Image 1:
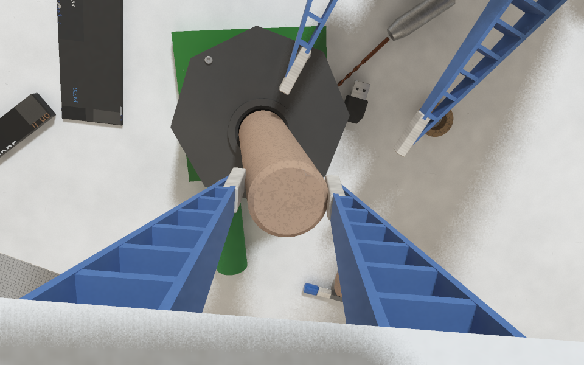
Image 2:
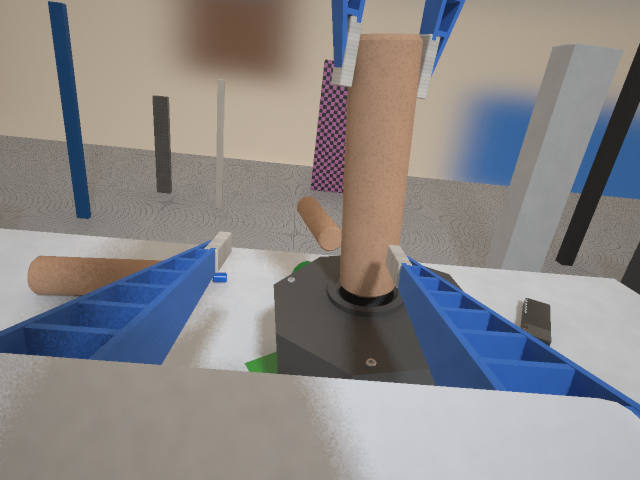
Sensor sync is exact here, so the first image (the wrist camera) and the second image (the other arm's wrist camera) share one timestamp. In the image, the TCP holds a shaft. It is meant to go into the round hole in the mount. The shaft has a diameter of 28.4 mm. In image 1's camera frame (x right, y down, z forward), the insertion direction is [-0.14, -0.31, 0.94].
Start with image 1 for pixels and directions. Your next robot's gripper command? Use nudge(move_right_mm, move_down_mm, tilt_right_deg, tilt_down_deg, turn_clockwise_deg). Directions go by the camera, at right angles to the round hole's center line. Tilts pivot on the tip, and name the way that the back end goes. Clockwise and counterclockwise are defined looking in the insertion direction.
nudge(0.0, 0.0, 0, 0, 0)
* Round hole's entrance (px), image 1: (262, 132)
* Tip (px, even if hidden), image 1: (262, 133)
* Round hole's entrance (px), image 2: (366, 288)
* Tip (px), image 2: (366, 284)
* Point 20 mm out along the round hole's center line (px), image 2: (369, 254)
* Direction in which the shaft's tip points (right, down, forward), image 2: [-0.01, 0.89, 0.45]
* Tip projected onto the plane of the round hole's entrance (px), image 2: (366, 288)
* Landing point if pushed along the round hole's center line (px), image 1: (262, 132)
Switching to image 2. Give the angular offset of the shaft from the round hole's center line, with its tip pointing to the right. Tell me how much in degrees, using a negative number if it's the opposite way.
0
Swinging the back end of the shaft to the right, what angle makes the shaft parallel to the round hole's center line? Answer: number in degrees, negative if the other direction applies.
0
